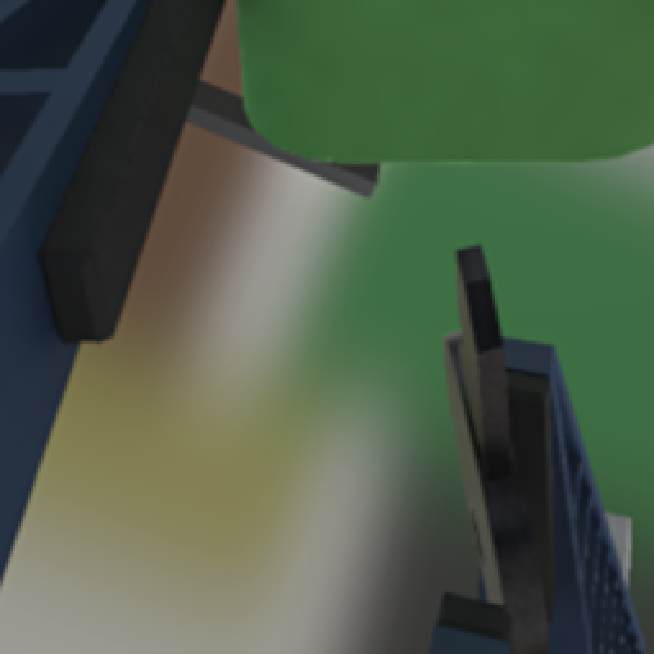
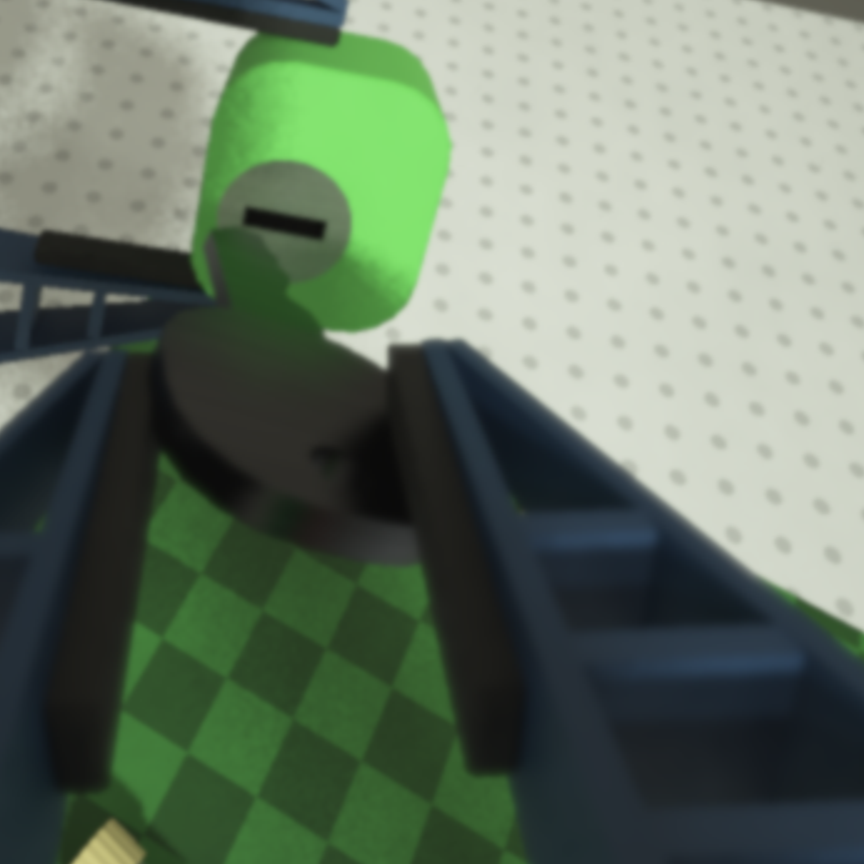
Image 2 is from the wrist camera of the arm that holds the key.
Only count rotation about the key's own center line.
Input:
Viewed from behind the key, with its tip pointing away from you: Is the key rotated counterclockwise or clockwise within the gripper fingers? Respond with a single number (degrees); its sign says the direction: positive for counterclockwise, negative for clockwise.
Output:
-26

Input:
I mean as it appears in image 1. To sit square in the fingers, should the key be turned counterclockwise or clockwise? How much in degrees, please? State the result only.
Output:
Clockwise, 26°

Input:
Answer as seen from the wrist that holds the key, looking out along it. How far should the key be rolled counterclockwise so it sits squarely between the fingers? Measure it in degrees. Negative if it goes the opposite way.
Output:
26
